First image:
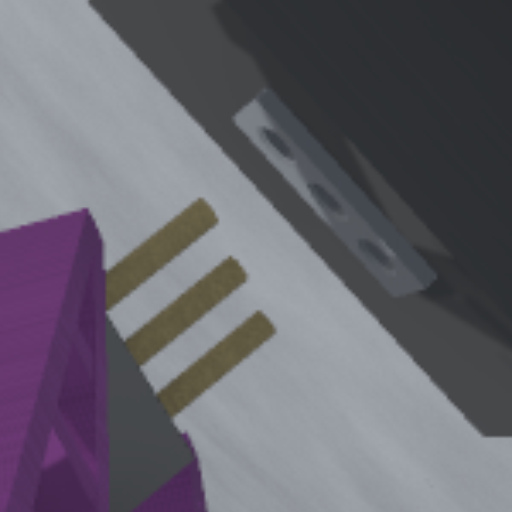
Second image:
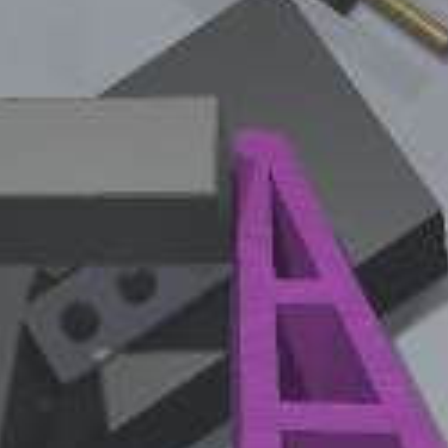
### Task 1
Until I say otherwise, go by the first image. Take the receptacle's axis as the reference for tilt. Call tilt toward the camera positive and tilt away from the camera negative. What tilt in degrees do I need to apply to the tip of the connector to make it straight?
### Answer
+2°
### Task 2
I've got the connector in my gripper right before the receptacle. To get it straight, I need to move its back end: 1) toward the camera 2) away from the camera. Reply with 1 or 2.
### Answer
2
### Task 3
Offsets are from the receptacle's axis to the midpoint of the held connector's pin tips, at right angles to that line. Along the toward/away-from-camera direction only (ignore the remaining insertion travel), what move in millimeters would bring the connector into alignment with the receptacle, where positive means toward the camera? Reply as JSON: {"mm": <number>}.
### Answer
{"mm": -2}
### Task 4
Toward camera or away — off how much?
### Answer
2 mm toward the camera.
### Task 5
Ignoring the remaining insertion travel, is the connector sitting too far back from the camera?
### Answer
No.
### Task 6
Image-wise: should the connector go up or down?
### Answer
Down
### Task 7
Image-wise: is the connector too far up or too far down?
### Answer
Too far up
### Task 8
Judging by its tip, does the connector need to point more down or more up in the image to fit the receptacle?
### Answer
up
